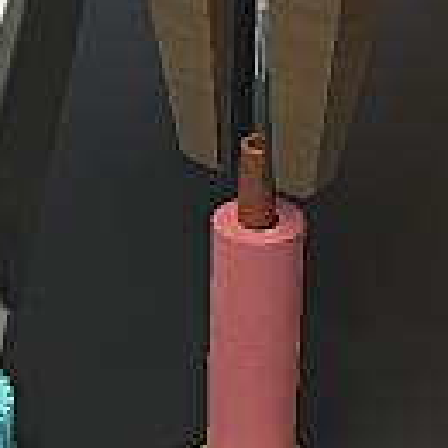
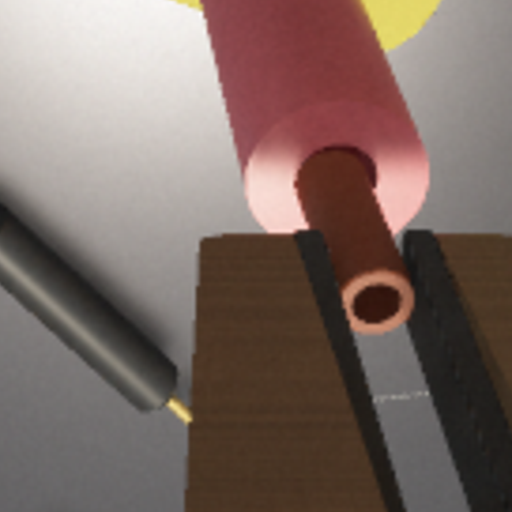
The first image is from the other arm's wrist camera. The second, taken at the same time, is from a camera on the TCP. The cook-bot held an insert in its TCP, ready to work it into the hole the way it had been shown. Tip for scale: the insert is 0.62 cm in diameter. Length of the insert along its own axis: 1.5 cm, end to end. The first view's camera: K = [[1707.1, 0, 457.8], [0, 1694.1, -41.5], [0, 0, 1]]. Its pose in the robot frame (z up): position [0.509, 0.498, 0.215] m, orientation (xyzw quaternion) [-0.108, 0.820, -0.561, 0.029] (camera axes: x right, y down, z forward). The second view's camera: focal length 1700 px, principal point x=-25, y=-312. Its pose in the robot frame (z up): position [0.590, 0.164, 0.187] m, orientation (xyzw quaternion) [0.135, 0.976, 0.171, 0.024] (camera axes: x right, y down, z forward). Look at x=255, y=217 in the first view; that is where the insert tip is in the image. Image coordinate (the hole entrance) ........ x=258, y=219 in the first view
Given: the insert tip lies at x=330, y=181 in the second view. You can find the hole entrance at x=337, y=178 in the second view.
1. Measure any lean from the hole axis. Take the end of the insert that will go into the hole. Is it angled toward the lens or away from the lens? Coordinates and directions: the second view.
Toward the lens
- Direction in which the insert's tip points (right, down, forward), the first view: [-0.10, 0.90, 0.42]
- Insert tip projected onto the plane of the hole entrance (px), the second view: x=329, y=179
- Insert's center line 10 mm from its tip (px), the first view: x=258, y=167
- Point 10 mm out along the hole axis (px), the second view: x=362, y=256
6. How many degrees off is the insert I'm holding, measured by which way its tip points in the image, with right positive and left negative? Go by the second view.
-1.9°
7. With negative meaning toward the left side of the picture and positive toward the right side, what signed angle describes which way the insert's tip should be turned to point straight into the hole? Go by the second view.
+1.9°
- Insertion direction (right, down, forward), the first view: [-0.07, 0.93, 0.37]
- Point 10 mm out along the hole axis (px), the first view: x=260, y=168
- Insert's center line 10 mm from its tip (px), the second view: x=361, y=262
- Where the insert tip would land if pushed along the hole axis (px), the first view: x=255, y=218
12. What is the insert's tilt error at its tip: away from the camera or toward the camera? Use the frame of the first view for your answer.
The tip is off by 3.2° away from the camera.
